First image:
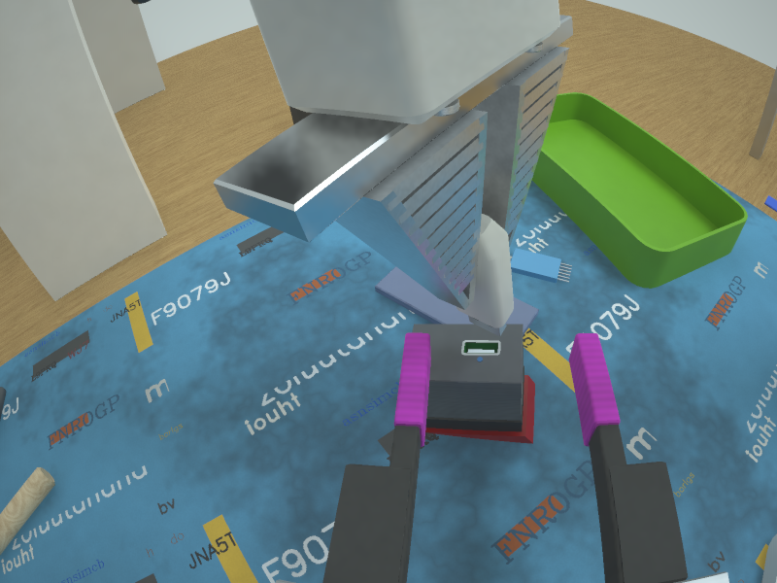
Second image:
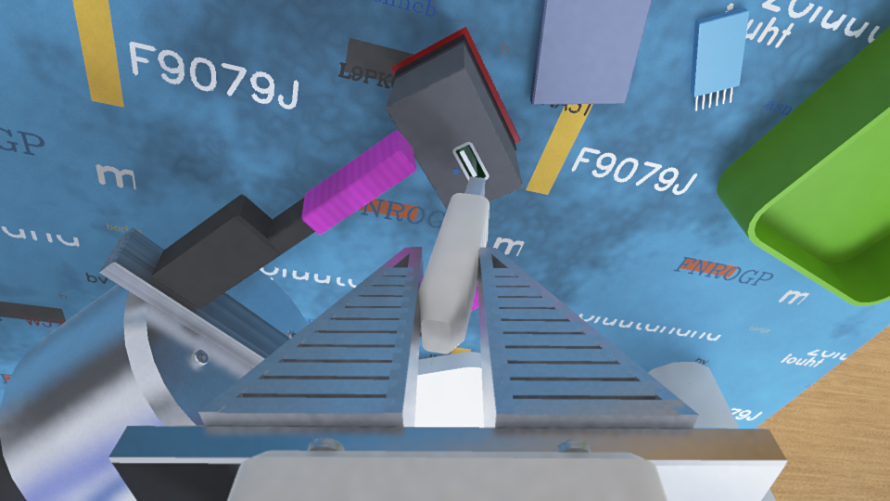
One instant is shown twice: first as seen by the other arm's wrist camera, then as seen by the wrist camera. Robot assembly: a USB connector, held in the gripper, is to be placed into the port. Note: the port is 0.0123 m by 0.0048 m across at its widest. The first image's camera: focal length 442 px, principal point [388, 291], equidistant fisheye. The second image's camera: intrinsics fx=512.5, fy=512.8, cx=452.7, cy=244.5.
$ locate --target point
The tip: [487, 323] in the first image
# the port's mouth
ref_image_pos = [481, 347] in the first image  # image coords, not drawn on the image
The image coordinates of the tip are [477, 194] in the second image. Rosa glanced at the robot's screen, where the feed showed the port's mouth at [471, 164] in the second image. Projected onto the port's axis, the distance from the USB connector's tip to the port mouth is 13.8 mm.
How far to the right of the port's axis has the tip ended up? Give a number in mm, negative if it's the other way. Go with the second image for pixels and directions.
1.3
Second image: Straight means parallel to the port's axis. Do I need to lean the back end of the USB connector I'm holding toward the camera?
Yes.
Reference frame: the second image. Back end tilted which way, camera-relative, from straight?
Away from the camera.
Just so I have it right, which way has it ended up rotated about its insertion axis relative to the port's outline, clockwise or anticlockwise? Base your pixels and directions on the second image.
Clockwise
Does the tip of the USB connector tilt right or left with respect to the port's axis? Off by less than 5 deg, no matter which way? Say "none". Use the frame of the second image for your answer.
Right
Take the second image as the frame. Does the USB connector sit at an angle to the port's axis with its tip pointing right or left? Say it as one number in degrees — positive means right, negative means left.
11
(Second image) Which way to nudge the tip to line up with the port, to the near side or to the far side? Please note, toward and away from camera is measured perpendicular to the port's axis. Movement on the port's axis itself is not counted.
Near side
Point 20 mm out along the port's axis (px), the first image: [476, 311]
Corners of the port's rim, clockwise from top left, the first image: [464, 342], [498, 342], [497, 353], [463, 353]
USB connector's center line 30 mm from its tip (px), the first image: [478, 275]
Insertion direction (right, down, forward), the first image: [0.24, 0.68, 0.69]
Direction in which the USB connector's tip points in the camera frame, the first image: [0.28, 0.51, 0.82]
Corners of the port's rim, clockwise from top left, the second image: [455, 150], [469, 144], [486, 176], [472, 183]
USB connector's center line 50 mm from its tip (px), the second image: [440, 323]
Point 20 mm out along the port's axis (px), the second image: [472, 195]
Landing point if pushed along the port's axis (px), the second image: [475, 173]
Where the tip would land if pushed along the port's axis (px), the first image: [490, 348]
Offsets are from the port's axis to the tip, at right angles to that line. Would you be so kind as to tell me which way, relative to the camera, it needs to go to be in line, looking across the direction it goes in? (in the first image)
Away from the camera
